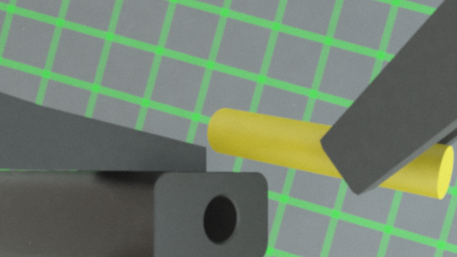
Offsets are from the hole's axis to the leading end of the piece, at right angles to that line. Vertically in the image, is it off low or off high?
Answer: High

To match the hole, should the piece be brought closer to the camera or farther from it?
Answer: Farther

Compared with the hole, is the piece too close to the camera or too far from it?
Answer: Too close

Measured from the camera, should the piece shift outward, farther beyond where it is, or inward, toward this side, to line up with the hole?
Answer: Outward

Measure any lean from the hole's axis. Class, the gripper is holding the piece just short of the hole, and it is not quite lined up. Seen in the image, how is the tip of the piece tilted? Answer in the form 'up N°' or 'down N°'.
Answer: up 10°

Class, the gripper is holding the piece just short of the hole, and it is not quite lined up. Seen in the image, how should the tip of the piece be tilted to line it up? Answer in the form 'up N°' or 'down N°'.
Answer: down 10°

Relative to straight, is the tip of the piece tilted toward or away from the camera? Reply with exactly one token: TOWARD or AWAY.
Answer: TOWARD
